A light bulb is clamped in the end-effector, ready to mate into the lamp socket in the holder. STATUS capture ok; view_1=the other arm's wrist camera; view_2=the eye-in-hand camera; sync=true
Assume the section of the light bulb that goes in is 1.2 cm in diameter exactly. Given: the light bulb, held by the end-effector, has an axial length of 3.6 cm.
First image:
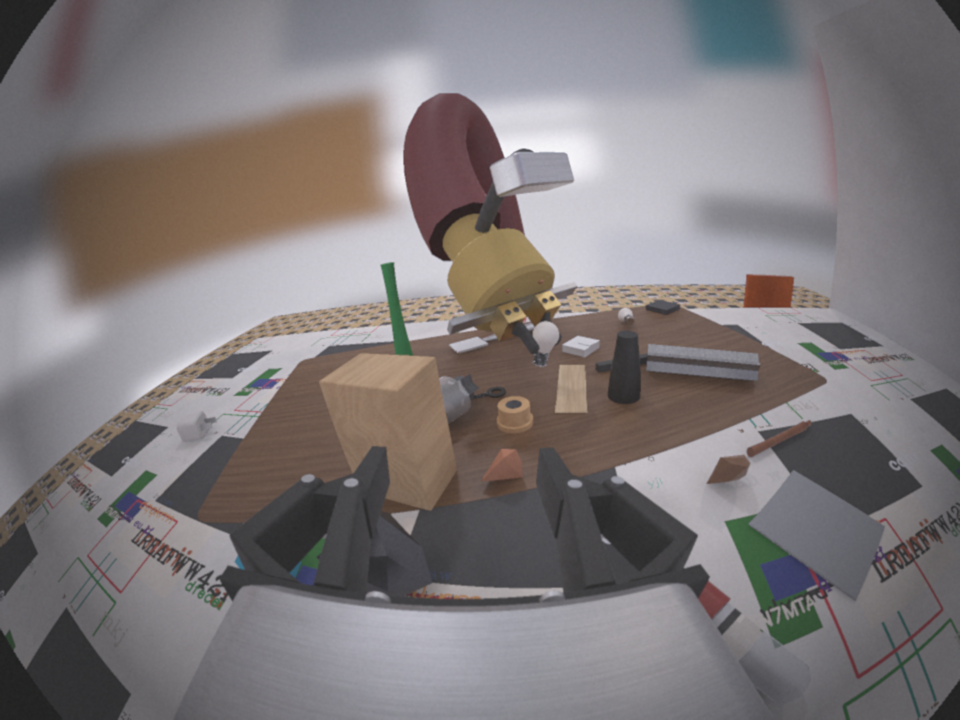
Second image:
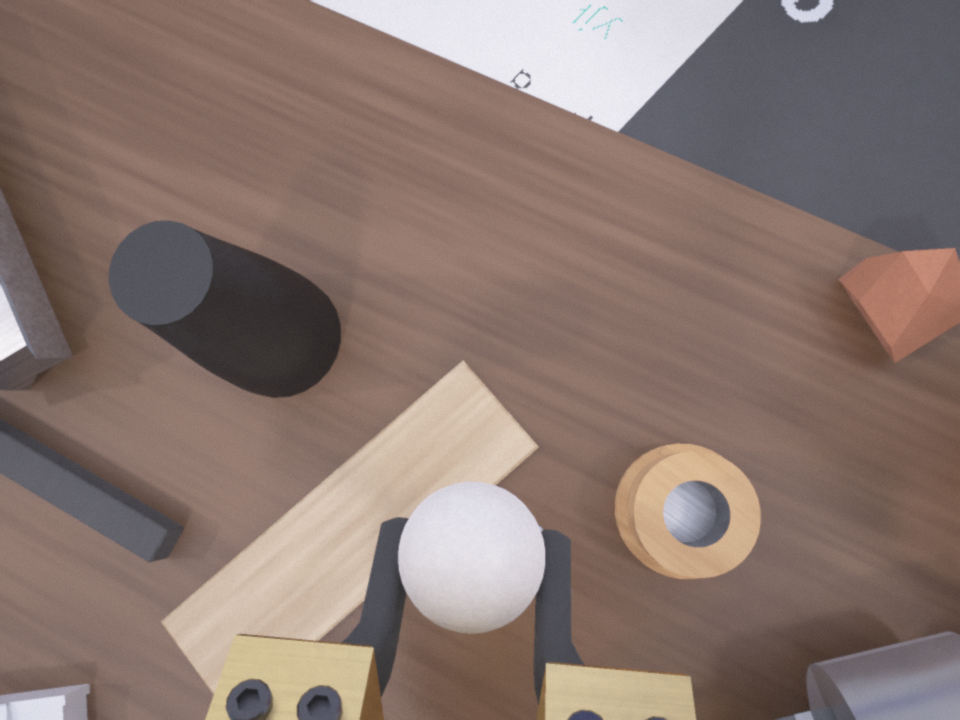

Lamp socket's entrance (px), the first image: [513, 404]
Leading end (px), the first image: [539, 364]
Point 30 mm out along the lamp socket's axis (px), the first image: [510, 369]
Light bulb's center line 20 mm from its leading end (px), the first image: [544, 341]
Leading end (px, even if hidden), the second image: [522, 554]
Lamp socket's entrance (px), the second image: [696, 513]
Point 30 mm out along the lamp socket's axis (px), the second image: [737, 524]
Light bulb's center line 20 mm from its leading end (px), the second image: [483, 555]
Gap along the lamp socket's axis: 20.0 mm
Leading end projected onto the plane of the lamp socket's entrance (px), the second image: [523, 543]
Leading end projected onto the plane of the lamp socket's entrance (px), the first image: [540, 386]

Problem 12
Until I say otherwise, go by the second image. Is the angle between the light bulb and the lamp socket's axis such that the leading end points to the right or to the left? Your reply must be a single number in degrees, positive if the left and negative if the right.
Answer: -15.5

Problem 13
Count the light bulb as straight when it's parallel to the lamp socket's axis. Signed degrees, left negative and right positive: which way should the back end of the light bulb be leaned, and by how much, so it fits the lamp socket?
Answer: +15.5°

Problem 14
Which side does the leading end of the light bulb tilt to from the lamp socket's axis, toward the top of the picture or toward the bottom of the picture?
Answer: Down

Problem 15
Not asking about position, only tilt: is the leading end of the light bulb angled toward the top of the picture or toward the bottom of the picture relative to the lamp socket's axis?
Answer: Down

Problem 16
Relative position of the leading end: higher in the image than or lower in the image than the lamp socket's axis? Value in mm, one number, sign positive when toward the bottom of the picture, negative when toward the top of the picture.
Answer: 6.0

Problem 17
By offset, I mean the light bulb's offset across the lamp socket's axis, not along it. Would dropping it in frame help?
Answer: No

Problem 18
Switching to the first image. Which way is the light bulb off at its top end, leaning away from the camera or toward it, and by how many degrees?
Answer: Away from the camera, 6.2°

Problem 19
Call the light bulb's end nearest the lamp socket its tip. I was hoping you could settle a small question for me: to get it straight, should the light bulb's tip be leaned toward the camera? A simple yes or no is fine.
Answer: No

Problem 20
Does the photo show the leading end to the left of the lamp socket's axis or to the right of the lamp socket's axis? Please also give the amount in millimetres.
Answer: Right, 22.4 mm

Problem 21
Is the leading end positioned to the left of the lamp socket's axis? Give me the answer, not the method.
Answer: No
